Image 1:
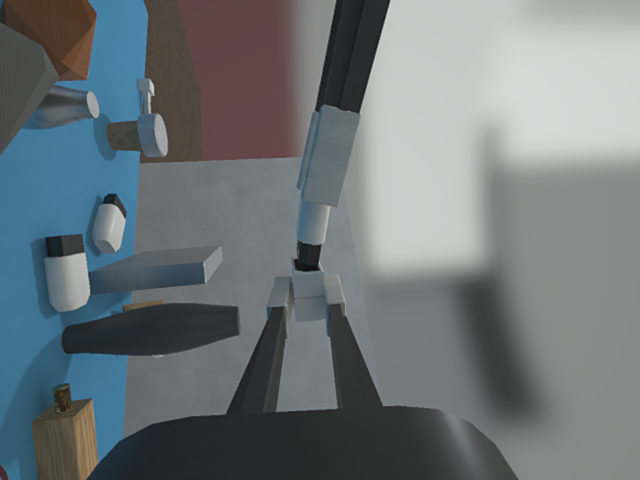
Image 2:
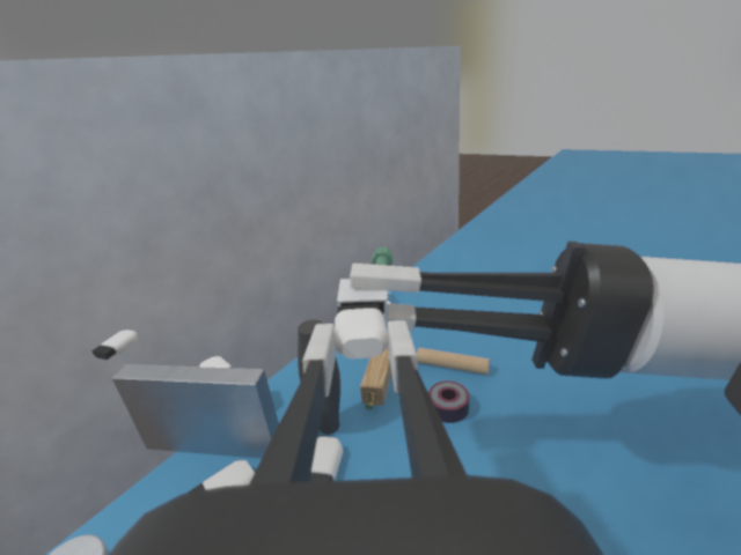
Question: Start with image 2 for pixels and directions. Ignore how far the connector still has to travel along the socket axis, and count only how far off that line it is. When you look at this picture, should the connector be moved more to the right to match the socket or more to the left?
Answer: right

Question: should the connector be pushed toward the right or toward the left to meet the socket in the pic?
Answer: toward the right

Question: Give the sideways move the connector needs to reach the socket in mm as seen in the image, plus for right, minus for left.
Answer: +3 mm

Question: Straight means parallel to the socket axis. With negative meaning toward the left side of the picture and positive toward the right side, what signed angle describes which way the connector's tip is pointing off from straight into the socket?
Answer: -4°

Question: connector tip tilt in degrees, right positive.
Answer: -4

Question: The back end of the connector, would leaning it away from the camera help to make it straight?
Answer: Yes

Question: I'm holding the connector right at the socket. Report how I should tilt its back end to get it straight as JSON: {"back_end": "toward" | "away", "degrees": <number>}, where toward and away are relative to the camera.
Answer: {"back_end": "away", "degrees": 10}
